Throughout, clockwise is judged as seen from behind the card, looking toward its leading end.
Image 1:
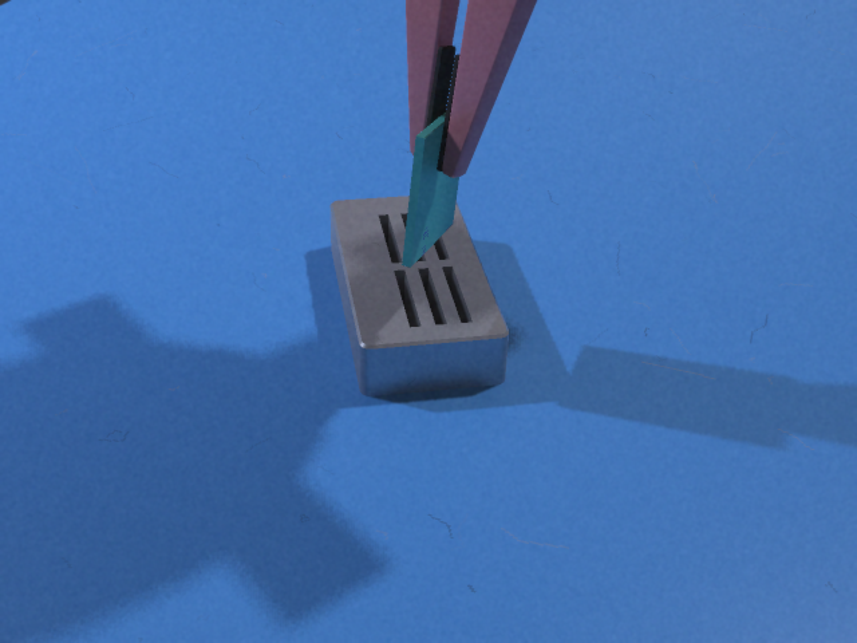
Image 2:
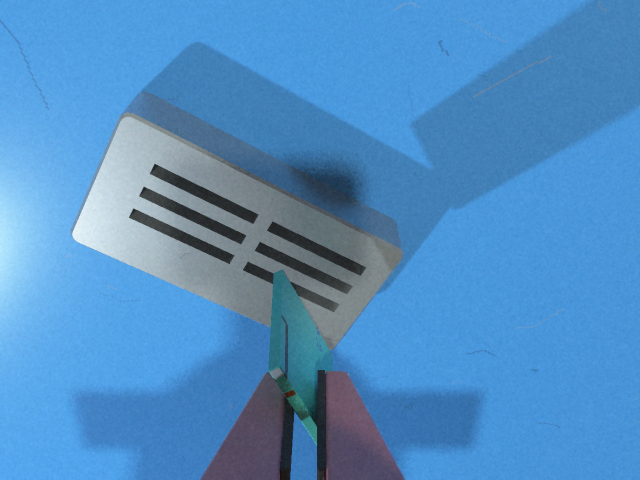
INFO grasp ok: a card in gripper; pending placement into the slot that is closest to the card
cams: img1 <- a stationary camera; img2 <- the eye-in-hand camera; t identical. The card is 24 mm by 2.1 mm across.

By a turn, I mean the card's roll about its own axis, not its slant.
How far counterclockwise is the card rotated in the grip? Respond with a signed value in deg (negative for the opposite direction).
25
